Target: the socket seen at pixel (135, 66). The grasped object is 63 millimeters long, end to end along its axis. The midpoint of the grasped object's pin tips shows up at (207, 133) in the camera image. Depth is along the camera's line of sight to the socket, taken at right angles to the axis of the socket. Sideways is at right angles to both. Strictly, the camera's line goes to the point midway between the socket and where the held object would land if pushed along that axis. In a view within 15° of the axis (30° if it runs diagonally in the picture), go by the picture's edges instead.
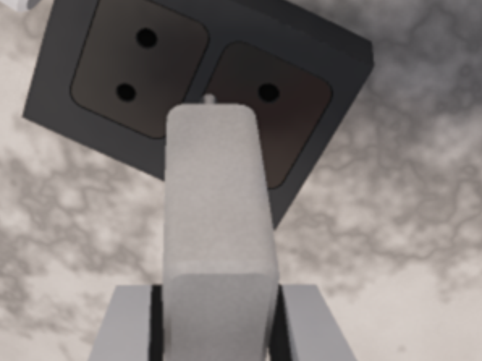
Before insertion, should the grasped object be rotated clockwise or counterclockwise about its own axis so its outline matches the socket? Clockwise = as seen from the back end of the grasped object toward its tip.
Clockwise
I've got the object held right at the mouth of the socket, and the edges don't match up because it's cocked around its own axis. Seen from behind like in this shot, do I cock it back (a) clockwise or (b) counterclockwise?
a
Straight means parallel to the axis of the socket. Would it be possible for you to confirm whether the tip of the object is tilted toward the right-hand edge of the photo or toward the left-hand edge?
It is tilted toward the left-hand edge.
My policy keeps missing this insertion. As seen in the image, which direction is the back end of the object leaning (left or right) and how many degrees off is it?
Right, 14 degrees
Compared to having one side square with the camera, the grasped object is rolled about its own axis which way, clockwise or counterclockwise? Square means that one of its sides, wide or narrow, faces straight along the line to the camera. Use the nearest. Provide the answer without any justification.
Clockwise
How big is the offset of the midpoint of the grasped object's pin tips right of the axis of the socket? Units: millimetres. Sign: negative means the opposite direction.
25.1
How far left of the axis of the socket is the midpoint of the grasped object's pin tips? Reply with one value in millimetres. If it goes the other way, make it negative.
-25.1
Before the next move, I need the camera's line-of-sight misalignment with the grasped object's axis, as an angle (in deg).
35
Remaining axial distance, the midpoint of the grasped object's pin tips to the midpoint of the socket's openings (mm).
26.7 mm
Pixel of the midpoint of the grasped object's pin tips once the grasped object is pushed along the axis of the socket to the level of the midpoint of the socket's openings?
(224, 86)
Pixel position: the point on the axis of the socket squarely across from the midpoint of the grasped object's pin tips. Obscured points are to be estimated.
(106, 109)
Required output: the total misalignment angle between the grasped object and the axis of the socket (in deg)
14
